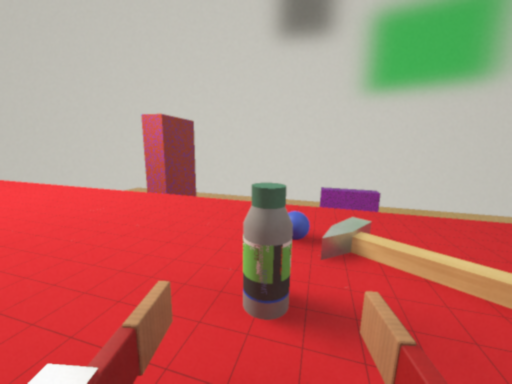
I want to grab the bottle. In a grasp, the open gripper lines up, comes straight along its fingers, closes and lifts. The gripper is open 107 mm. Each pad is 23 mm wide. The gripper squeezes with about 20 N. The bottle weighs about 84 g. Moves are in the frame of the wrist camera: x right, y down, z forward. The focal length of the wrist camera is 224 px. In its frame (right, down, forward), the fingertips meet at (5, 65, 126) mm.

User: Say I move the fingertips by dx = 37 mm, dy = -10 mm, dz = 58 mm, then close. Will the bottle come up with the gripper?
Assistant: No.

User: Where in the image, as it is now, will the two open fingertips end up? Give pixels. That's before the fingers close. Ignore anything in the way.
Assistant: (242, 255) and (373, 261)

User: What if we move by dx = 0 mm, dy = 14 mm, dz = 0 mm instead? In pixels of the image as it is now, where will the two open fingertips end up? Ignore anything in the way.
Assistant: (171, 325) and (362, 337)

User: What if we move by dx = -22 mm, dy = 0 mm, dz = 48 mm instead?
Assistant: (167, 272) and (304, 278)
